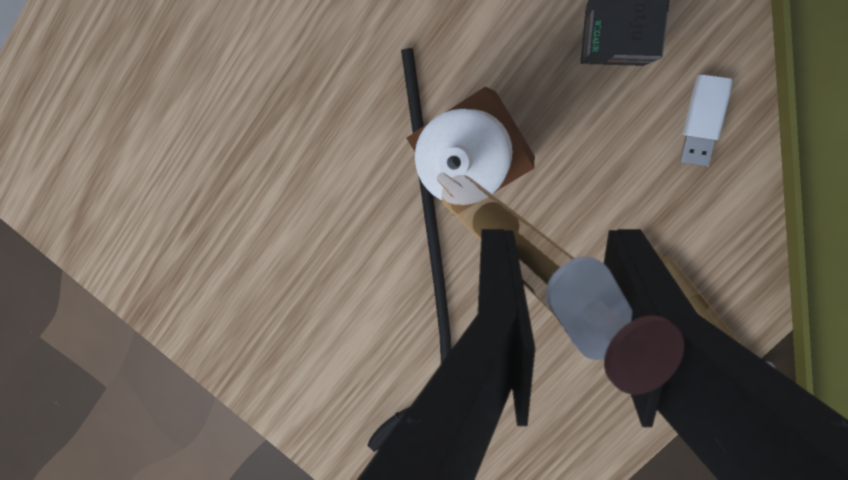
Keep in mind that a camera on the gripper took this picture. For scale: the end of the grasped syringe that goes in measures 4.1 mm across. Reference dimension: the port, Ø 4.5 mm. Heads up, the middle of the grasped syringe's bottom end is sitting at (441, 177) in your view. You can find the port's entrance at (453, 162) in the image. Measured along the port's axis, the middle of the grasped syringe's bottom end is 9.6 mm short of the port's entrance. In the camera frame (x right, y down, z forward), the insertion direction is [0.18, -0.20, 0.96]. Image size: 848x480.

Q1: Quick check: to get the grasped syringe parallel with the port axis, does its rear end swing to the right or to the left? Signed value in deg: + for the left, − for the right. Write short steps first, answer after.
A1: Tip at (441, 177)
50 mm back along its center line: (509, 236)
If it were straight, that would be at (407, 202)
The difference has a component of 98.7 px to the right
At about 4.55 px/mm, that's 98.7 / 4.55 = 21.7 mm
Its rear end leans asin(21.7 / 50) = 26° that way, so its tip points to the left
So: 26
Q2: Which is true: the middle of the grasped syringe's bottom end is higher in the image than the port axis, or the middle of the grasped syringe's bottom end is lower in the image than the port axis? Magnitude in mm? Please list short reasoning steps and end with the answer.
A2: Tip at (441, 177), port at (453, 162)
Gap along the axis ≈ 9.6 mm
Pushed straight in, it lands at (446, 174)
Its miss has a component of 12.1 px toward the bottom of the picture
Scale that way ≈ 3.25 px/mm
Offset = 12.1 / 3.25 = 3.7 mm
So: 3.7 mm lower
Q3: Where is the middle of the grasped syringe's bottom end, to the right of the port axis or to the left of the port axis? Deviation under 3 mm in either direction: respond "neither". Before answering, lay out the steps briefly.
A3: Tip at (441, 177), port at (453, 162)
Gap along the axis ≈ 9.6 mm
Pushed straight in, it lands at (446, 174)
Its miss has a component of 7.2 px to the left
Scale that way ≈ 3.22 px/mm
Offset = 7.2 / 3.22 = 2.2 mm
So: neither
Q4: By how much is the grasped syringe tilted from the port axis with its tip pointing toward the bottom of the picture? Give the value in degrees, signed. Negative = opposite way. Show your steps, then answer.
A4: Tip at (441, 177)
50 mm back along its center line: (509, 236)
If it were straight, that would be at (407, 202)
The difference has a component of 36.2 px toward the bottom of the picture
At about 4.5 px/mm, that's 36.2 / 4.5 = 8.0 mm
Its rear end leans asin(8.0 / 50) = 9° that way, so its tip points toward the top of the picture
So: -9
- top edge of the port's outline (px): (453, 155)
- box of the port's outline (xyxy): [446, 155, 461, 169]
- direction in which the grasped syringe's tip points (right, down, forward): [-0.27, -0.35, 0.90]
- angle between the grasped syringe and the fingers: 20°
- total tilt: 28°
